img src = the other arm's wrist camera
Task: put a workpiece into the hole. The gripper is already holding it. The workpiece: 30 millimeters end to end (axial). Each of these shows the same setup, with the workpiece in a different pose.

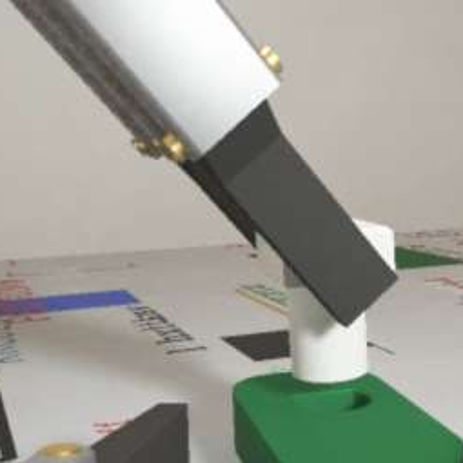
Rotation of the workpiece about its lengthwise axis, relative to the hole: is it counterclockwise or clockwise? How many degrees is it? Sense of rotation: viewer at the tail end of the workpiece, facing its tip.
0 deg

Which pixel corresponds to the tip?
(329, 370)

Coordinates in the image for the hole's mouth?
(330, 398)

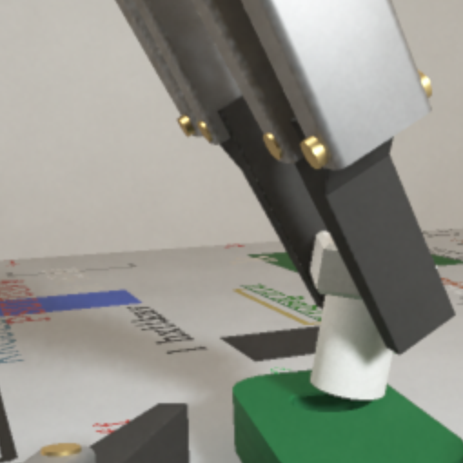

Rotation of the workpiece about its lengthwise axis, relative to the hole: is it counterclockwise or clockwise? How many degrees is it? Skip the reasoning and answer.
clockwise, 13 deg

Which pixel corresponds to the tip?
(347, 386)

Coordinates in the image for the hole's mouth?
(330, 398)

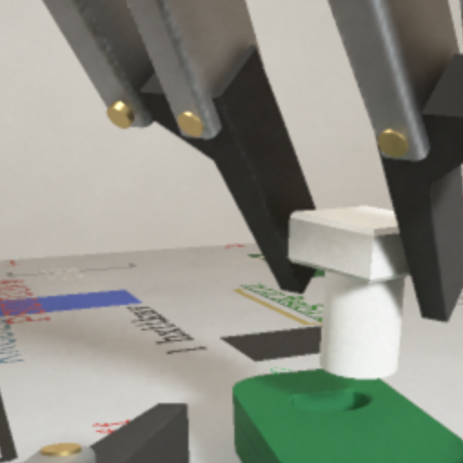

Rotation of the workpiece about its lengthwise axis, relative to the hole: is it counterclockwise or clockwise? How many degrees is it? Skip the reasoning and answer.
counterclockwise, 28 deg

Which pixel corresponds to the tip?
(357, 365)

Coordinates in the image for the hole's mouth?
(330, 398)

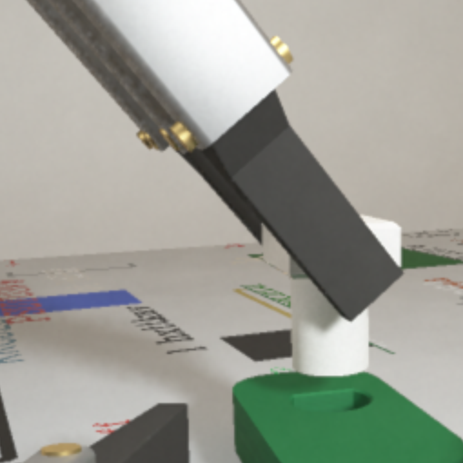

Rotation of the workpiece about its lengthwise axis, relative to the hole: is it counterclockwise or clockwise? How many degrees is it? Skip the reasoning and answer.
0 deg

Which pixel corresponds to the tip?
(330, 365)

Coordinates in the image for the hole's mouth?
(330, 398)

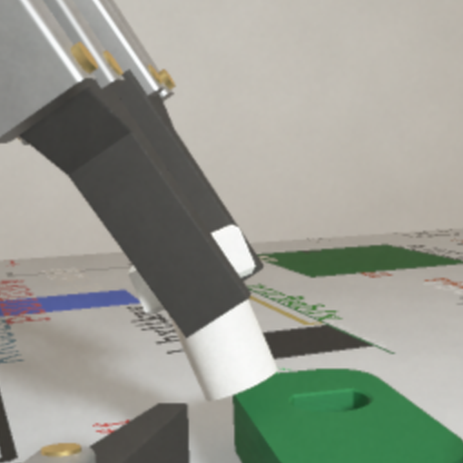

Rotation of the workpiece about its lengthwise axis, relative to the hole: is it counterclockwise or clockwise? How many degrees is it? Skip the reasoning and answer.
clockwise, 6 deg

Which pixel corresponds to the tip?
(241, 383)

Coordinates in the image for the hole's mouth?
(330, 398)

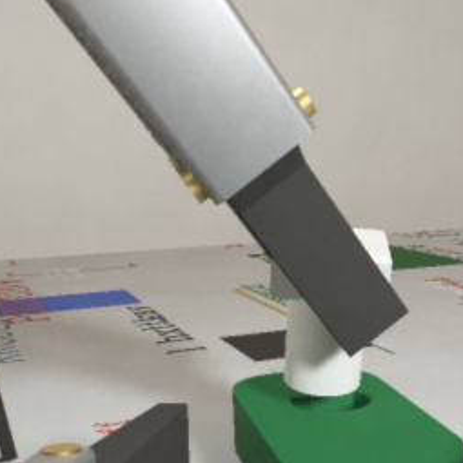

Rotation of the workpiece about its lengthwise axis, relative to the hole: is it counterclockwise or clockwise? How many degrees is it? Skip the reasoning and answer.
clockwise, 18 deg

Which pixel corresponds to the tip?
(321, 379)

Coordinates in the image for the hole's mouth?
(330, 398)

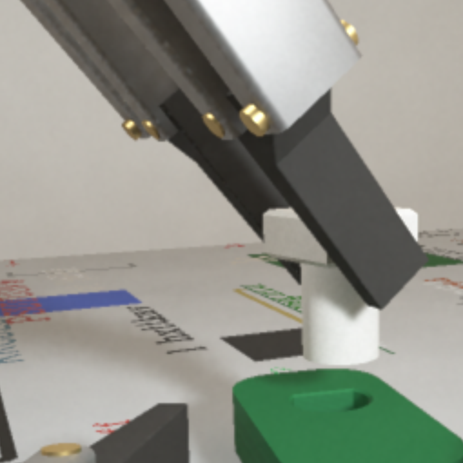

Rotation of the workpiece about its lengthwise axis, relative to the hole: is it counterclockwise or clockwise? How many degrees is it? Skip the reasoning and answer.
counterclockwise, 18 deg

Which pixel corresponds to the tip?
(340, 354)

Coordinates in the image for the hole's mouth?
(330, 398)

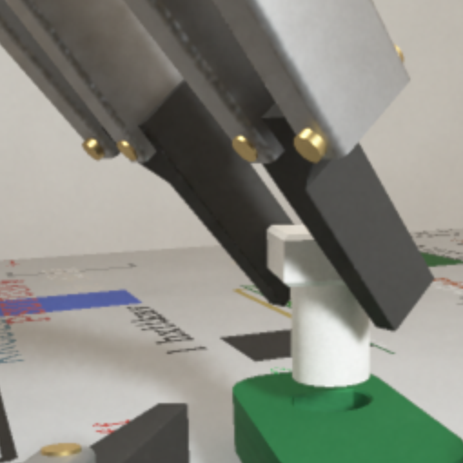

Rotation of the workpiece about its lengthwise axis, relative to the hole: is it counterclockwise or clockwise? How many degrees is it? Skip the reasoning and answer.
clockwise, 5 deg

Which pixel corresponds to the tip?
(330, 375)

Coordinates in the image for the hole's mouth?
(330, 398)
